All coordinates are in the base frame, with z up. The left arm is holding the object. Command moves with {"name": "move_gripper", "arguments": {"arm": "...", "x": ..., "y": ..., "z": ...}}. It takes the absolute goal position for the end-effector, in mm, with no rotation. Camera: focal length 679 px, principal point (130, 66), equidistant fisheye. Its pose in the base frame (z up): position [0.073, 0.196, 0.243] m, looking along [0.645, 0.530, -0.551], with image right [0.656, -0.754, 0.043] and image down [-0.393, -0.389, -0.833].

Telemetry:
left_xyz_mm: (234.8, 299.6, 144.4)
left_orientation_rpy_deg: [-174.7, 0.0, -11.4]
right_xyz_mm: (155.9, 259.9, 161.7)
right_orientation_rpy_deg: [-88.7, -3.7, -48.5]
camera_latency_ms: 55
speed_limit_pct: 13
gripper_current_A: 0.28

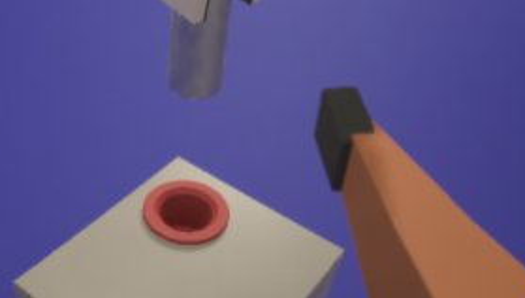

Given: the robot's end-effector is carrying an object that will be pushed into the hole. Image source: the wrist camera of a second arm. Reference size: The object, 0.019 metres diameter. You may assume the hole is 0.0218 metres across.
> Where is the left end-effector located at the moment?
(234.8, 299.6, 144.4)

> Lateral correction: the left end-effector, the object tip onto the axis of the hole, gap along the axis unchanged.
{"name": "move_gripper", "arguments": {"arm": "left", "x": 235.9, "y": 296.9, "z": 144.4}}
